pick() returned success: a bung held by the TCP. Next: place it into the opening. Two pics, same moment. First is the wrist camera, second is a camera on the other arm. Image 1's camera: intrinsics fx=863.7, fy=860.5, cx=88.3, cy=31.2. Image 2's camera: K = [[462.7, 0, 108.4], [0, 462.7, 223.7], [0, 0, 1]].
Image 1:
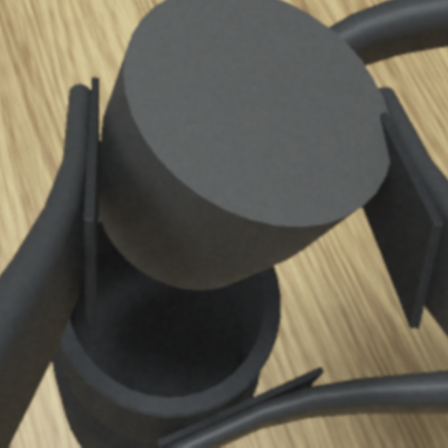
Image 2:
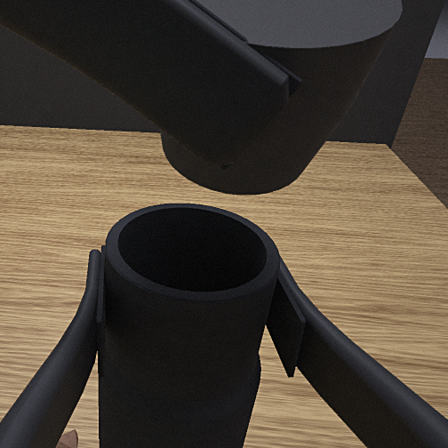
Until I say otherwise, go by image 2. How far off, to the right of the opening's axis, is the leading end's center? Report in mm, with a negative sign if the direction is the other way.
5.8

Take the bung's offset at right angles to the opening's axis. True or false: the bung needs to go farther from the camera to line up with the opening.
True

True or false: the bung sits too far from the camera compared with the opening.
False

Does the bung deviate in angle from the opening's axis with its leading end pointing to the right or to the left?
Left

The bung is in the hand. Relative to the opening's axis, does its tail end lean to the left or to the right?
Right

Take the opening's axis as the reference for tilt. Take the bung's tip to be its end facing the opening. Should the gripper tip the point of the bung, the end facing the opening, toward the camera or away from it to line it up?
Toward the camera

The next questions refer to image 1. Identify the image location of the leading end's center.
(183, 201)

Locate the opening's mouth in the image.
(165, 292)

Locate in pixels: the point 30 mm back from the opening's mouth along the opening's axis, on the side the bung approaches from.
(176, 231)

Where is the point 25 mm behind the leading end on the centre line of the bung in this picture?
(248, 111)

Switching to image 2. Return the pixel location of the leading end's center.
(233, 145)

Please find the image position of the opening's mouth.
(190, 244)

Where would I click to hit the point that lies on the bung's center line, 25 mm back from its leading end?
(264, 15)

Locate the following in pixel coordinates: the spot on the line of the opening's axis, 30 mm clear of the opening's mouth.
(205, 116)

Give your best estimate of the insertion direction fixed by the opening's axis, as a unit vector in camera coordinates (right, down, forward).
[0.00, 0.85, 0.53]

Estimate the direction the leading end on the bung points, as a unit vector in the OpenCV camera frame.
[0.01, 0.66, 0.75]

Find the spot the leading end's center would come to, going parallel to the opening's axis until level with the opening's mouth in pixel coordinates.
(216, 254)

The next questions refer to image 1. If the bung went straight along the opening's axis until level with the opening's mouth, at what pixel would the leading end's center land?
(173, 256)

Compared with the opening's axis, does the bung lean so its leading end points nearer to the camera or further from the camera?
Nearer
